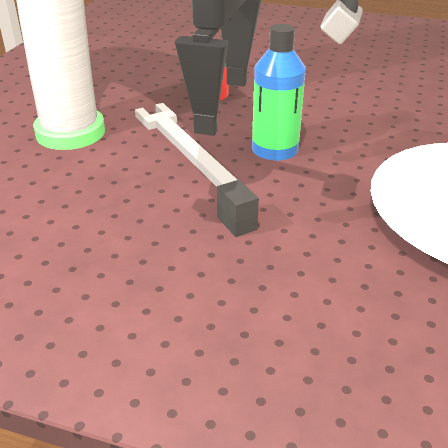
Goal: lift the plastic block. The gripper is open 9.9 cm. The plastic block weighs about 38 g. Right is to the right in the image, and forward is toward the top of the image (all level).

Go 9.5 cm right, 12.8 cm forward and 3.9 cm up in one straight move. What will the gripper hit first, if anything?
The bottle
